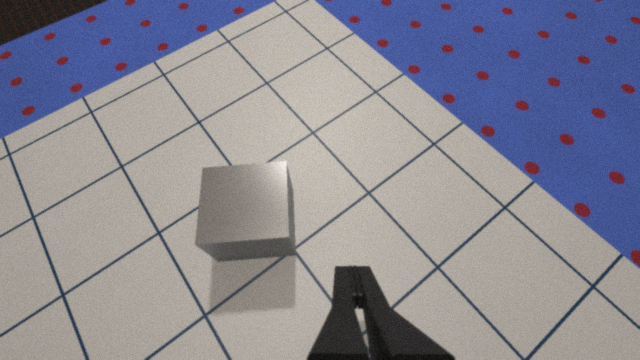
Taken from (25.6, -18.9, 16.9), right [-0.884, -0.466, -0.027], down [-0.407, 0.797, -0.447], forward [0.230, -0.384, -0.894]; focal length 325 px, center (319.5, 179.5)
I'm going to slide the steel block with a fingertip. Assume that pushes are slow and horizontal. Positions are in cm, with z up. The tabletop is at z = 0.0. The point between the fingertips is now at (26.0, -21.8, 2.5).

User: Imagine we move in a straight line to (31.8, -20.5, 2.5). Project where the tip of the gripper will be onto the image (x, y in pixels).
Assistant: (227, 237)

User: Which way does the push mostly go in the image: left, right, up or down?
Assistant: left

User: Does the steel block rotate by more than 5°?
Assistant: Yes
